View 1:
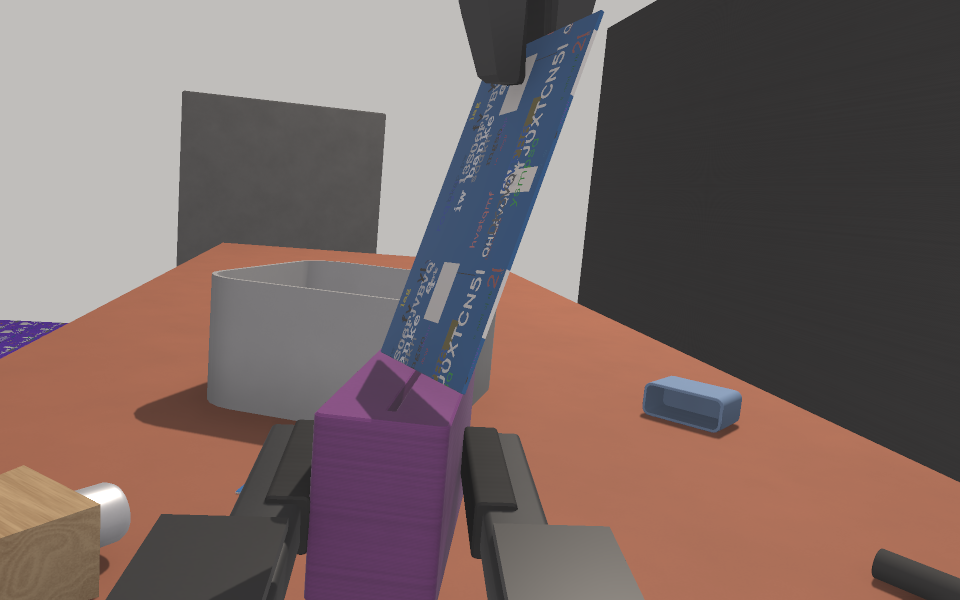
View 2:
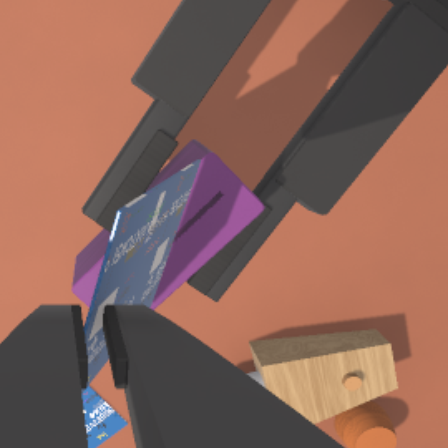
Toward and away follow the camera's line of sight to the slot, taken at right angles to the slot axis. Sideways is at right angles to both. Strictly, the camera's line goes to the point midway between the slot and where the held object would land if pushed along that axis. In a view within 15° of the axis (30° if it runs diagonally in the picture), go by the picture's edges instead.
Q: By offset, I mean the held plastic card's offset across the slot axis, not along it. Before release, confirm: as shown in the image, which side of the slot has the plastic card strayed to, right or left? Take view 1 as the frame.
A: Right
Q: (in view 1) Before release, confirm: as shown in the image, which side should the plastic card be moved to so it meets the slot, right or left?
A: Left
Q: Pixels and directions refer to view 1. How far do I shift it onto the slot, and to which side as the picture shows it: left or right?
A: 0.7 mm to the left
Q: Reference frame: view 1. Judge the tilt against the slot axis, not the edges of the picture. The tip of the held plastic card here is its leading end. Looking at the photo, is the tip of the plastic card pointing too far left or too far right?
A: It's pointing too far left.
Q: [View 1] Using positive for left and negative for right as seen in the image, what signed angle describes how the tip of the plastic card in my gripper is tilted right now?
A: 16°
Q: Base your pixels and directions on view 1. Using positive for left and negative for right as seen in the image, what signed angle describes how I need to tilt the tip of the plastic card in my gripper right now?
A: -16°
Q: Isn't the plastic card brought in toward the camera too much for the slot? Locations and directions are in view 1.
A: Yes
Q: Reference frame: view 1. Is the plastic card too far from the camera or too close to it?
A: Too close to the camera, by 6.8 mm.
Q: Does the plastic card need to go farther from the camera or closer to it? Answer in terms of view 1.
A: Farther from the camera, by 6.8 mm.
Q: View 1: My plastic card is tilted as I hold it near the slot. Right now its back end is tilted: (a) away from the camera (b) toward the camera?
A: a
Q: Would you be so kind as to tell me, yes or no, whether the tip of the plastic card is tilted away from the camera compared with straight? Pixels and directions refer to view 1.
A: No
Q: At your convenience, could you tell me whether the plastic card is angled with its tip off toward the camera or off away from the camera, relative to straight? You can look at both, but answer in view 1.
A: Toward
